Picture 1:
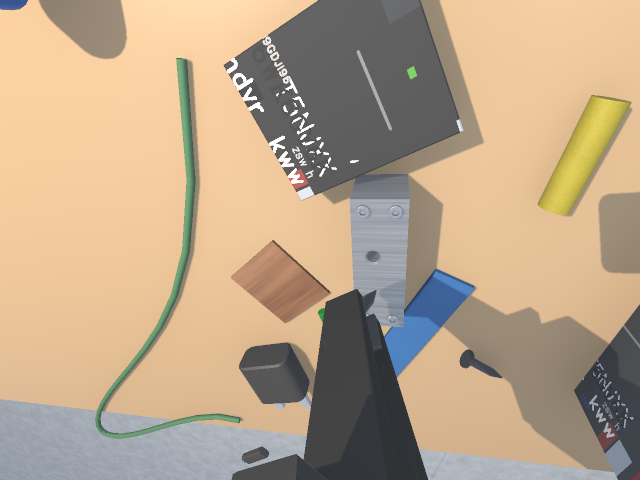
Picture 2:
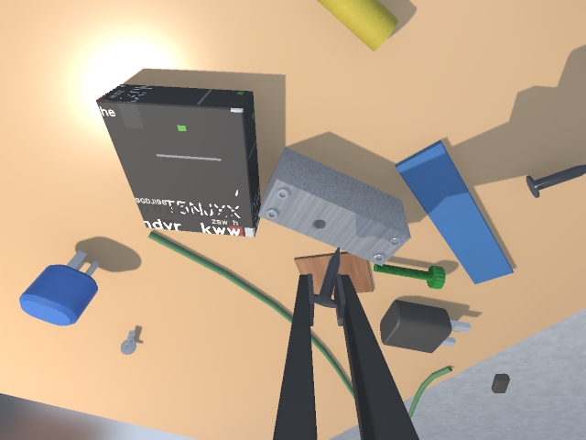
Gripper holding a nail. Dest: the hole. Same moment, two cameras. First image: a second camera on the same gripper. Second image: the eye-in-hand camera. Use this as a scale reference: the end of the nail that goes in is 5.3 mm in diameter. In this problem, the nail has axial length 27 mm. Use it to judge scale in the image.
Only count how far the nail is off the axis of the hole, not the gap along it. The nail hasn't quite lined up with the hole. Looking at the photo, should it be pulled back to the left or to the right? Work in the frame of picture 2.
It should be pulled back to the left.
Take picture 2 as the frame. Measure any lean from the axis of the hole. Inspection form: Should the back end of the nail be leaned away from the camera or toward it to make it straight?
The back end should be leaned 18° toward the camera.
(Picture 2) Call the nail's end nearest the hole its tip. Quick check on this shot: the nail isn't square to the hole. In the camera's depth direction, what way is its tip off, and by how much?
Toward the camera, 18°
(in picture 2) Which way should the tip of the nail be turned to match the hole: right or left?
Left
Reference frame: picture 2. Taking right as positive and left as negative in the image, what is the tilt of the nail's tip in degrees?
13°
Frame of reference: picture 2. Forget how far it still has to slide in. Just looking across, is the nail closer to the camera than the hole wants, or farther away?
farther away
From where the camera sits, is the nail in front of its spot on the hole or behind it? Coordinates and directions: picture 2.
behind
